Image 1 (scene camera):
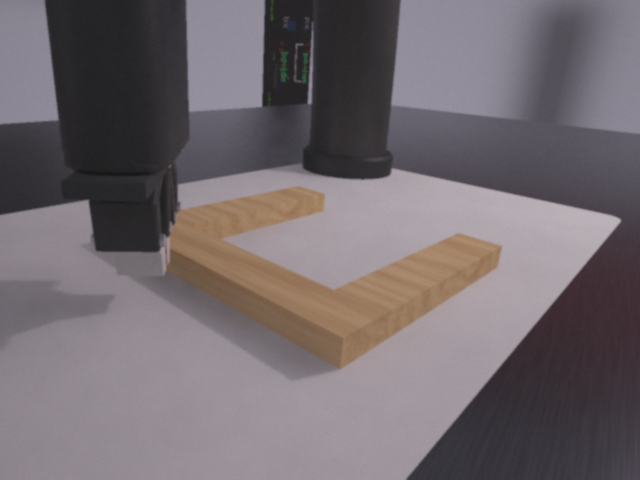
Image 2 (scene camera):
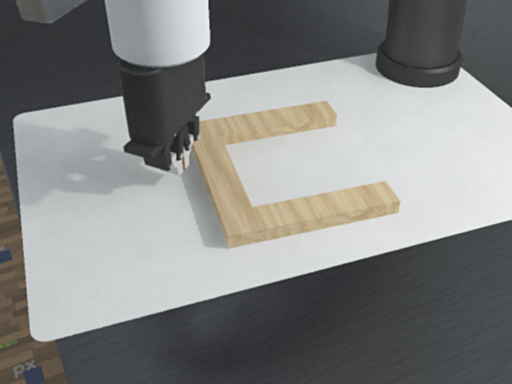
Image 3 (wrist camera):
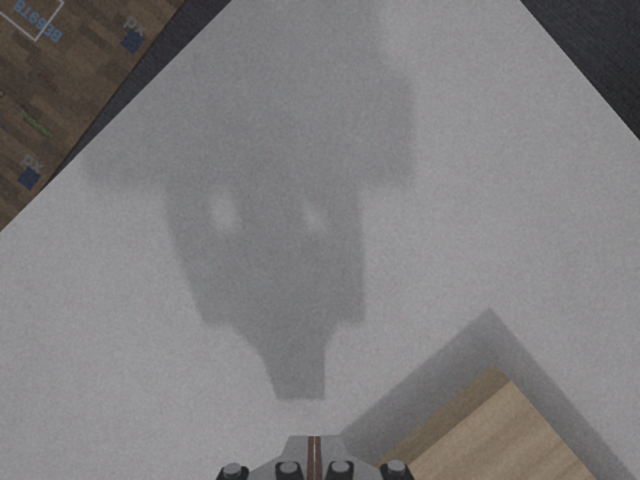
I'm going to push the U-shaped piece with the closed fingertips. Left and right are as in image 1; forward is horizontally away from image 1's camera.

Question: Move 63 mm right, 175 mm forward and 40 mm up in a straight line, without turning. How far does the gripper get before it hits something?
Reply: All the way
